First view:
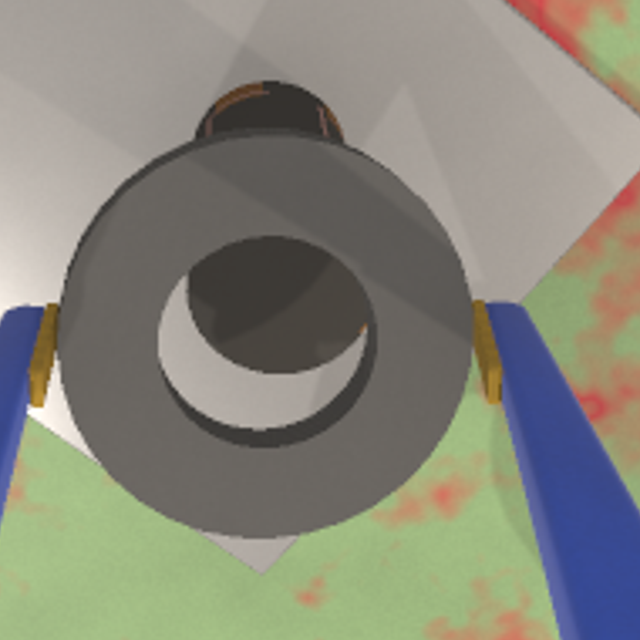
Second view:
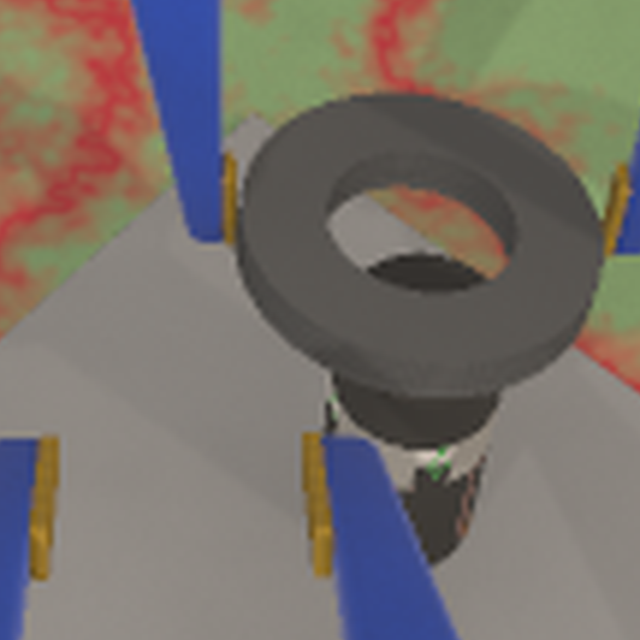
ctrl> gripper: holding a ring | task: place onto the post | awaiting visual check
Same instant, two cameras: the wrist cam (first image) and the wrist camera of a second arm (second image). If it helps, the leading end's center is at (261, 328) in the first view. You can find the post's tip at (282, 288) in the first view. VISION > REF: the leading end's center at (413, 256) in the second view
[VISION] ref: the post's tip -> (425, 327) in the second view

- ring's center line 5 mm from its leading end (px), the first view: (266, 339)
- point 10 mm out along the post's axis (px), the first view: (285, 321)
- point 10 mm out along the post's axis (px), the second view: (432, 288)
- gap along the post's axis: 15.0 mm
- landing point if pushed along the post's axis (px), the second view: (403, 316)
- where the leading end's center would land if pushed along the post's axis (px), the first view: (258, 277)

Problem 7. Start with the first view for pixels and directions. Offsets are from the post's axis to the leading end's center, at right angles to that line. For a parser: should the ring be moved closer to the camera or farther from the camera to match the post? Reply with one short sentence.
It should be moved farther from the camera.

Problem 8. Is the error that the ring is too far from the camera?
No

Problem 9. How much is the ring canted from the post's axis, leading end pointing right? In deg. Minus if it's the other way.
-5

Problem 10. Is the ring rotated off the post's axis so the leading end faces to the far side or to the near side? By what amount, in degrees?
far side, 9°

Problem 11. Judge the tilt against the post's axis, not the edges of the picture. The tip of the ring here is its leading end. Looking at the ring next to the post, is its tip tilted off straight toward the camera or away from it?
Its tip is tilted off away from the camera.

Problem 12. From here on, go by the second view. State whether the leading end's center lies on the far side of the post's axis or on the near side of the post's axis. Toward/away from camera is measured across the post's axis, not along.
far side

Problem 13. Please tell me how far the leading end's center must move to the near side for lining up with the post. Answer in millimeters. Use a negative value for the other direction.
1.0

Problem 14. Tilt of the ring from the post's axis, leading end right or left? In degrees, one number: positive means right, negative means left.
-3

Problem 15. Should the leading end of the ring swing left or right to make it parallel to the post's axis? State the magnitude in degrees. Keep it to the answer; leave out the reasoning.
right, 3°
